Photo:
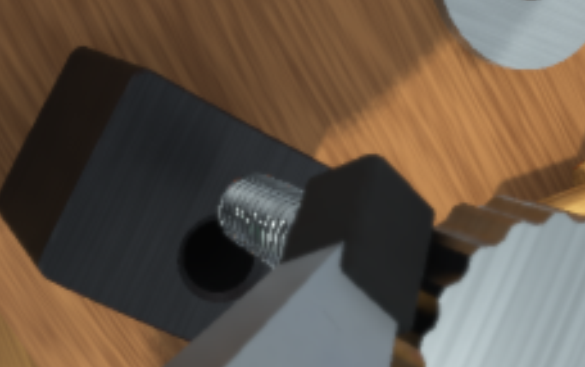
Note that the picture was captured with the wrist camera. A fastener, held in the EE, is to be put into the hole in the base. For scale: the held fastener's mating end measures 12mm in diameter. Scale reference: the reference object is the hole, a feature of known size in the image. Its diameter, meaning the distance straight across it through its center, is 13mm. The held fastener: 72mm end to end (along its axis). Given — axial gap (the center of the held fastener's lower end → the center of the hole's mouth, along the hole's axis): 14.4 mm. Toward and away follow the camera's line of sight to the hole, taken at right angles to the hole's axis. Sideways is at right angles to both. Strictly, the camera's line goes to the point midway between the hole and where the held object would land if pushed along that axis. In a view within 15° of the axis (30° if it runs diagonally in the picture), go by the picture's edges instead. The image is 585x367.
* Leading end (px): [252, 209]
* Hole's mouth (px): [222, 258]
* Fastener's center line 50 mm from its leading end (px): [425, 299]
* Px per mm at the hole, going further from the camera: 5.5
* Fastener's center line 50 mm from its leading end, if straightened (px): [427, 297]
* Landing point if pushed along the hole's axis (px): [219, 191]

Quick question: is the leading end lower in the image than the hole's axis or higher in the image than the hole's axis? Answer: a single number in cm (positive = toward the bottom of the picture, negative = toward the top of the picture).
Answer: -0.94

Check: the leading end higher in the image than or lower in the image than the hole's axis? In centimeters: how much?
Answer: Higher, 0.94 cm

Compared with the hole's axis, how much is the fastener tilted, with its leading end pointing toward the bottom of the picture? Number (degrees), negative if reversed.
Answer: 0

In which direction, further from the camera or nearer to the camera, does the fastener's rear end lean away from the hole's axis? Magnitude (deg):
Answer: 0°
